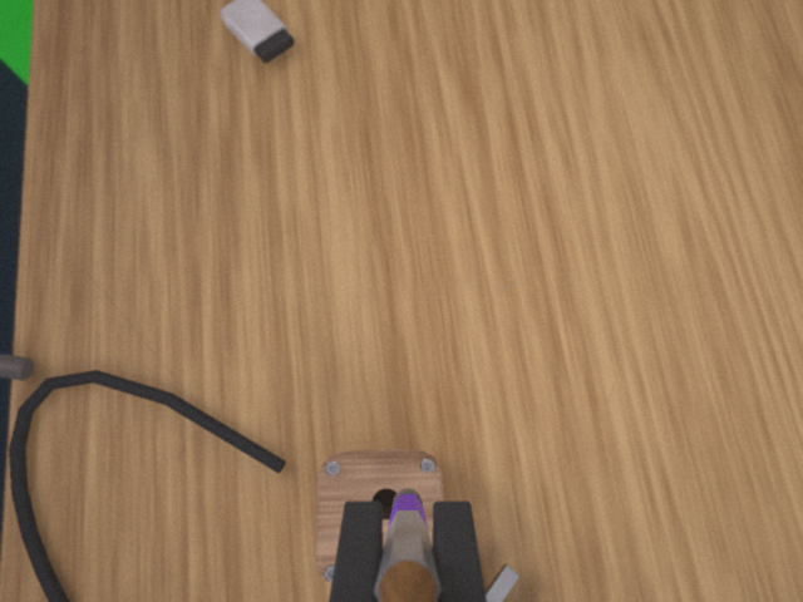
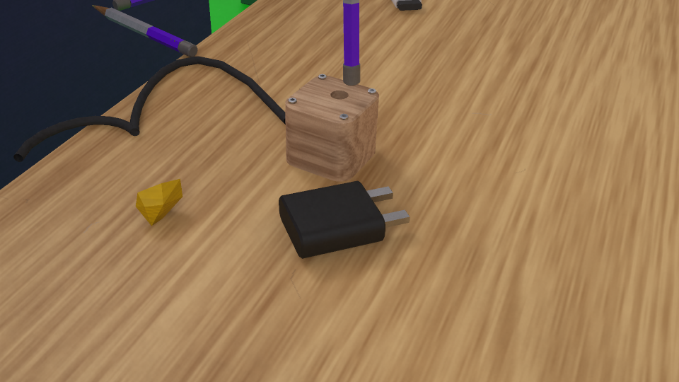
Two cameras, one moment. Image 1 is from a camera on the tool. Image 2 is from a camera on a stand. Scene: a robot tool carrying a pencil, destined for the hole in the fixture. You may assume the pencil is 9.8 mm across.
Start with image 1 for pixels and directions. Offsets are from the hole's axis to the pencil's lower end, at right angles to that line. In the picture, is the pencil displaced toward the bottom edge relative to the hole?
No
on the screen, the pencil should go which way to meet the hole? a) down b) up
a
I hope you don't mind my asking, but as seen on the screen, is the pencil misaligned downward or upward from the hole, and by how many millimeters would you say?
Upward, 1.2 mm
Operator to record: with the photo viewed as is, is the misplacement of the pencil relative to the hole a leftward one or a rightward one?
Rightward
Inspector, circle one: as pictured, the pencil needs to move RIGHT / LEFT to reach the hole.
Left
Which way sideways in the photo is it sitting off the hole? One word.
right
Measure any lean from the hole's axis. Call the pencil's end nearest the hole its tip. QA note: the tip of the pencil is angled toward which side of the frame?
Right
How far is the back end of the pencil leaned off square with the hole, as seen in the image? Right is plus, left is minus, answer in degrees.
-3°
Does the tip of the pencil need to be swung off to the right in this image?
No.
